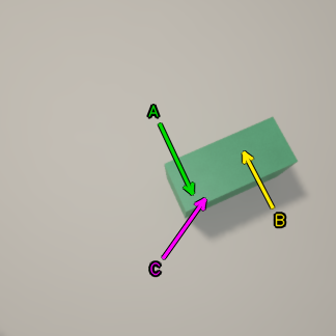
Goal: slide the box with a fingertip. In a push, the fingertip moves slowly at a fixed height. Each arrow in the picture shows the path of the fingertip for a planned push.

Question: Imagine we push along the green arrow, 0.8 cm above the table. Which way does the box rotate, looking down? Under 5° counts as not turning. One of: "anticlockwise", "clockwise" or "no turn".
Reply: anticlockwise
